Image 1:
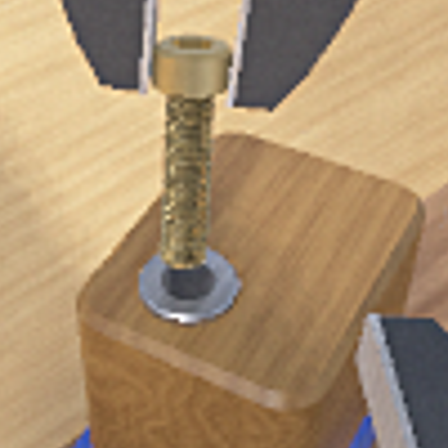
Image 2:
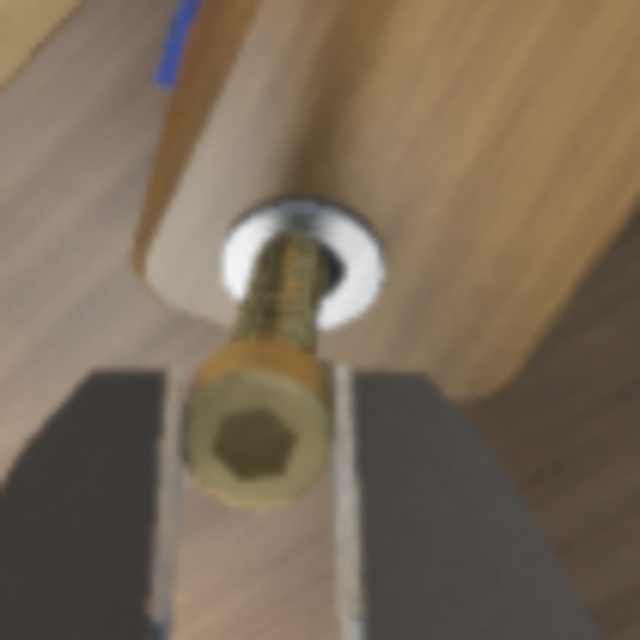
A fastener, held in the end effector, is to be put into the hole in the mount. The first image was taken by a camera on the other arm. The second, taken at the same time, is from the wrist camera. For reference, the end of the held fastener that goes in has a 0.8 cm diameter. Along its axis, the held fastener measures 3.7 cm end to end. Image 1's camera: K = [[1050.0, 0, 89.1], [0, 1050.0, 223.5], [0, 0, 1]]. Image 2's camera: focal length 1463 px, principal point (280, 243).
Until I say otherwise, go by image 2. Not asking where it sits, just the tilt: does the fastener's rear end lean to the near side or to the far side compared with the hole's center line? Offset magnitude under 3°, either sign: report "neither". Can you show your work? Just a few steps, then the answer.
Tip at (288, 264)
30 mm back along its center line: (262, 400)
If it were straight, that would be at (260, 488)
The difference has a component of 74.2 px to the near side
At about 8.0 px/mm, that's 74.2 / 8.0 = 9.3 mm
Its rear end leans asin(9.3 / 30) = 18° that way, so its tip points to the far side
So: near side
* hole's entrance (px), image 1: (188, 280)
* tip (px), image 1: (182, 258)
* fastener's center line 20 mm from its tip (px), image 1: (187, 149)
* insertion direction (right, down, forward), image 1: [0.06, 0.72, 0.69]
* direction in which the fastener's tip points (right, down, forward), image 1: [0.00, 0.90, 0.44]
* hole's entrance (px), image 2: (302, 270)
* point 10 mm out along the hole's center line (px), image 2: (295, 335)
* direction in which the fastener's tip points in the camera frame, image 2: [0.08, -0.36, 0.93]
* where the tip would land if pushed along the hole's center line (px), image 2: (290, 250)
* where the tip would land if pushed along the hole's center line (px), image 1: (182, 268)
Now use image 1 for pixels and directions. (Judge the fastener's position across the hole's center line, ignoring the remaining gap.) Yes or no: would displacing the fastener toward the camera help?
Yes
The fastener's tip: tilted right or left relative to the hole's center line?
left
